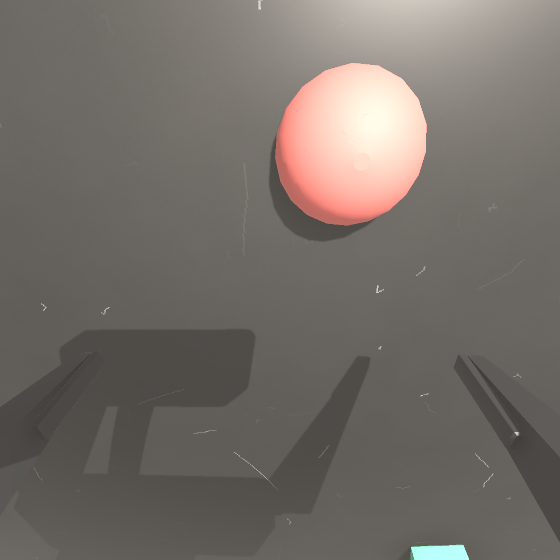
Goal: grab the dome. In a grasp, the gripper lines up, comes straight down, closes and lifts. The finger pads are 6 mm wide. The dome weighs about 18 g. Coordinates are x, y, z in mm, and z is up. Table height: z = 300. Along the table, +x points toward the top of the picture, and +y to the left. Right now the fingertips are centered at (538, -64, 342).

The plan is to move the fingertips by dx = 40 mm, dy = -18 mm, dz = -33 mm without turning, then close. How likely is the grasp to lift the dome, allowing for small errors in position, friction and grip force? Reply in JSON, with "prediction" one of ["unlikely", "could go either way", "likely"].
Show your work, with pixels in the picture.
Open fingertips: (172, 204) and (496, 199)
Their height above the table: 10 mm
Way in: clear.
The fingers overlap it by 12 mm from their tips.
They meet a corner or a slope.
That's too steep for friction to hold.
Answer: {"prediction": "unlikely"}

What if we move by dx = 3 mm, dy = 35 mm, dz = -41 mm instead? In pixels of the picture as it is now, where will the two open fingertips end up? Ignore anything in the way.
(76, 282) and (324, 281)

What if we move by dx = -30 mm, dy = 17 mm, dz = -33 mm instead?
(127, 354) and (361, 356)

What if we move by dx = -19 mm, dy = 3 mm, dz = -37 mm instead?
(156, 330) and (394, 330)

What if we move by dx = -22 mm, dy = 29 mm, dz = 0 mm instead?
(41, 400) and (349, 405)

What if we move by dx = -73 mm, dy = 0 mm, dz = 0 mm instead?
(152, 481) and (403, 487)
